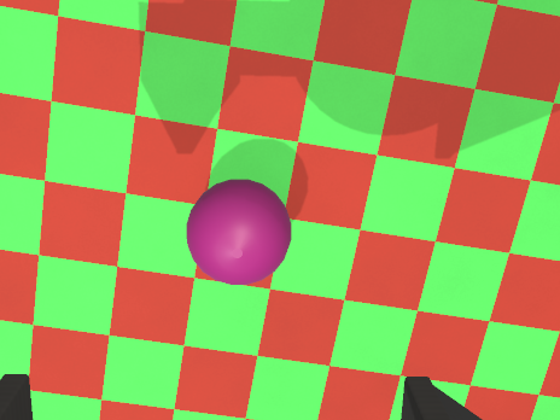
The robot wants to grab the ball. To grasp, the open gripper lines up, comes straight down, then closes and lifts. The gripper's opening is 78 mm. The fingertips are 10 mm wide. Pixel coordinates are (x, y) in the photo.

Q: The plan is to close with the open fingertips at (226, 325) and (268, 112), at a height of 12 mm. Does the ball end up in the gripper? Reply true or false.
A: true
